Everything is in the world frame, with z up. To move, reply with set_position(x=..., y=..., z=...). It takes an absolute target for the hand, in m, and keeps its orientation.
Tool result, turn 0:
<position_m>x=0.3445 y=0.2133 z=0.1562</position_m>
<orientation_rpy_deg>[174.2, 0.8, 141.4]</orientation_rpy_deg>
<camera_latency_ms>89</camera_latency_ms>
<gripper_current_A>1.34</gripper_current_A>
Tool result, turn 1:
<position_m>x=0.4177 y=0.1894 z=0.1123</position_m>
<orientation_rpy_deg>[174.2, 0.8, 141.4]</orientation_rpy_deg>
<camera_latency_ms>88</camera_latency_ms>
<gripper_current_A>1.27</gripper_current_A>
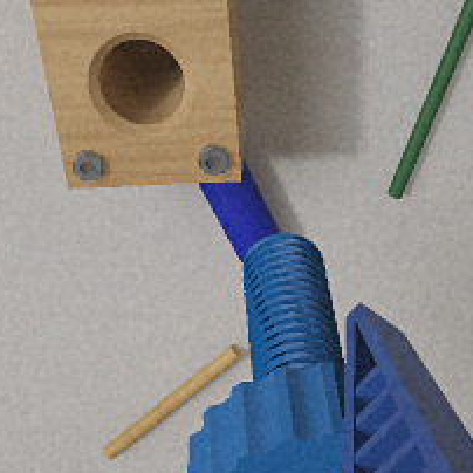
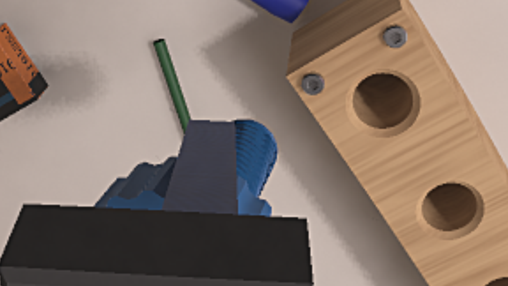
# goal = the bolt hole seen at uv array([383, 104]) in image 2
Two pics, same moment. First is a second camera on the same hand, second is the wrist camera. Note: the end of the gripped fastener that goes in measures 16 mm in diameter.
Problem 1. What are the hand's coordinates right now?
x=0.4177 y=0.1894 z=0.1123
